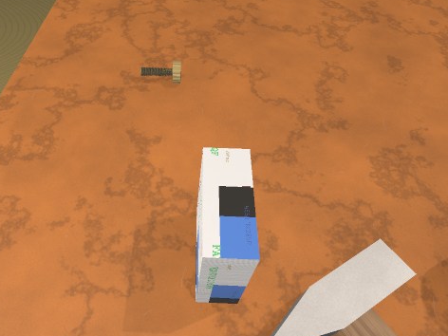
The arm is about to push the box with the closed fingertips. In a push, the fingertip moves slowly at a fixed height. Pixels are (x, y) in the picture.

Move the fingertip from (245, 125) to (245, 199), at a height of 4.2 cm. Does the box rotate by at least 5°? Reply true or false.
true
